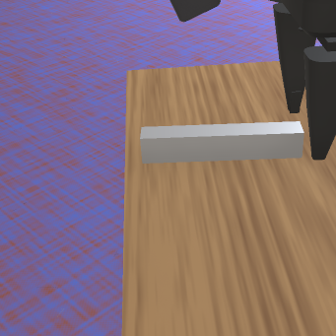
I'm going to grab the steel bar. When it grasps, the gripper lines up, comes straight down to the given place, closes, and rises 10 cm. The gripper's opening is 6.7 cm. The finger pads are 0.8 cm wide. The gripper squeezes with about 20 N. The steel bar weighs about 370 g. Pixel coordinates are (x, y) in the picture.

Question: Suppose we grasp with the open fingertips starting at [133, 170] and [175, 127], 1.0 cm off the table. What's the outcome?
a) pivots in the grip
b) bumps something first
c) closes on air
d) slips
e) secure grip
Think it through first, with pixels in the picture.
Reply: Way in: clear.
The fingers overlap it by 1.1 cm from their tips.
Width at the pads: 2.3 cm
Once gripped, the pads press on it about 15° from head-on.
Weight: about 370 g
Center of mass: [221, 142], 4.8 cm horizontally from the middle of where it's gripped
That's more twist than the pads can resist.
Answer: a
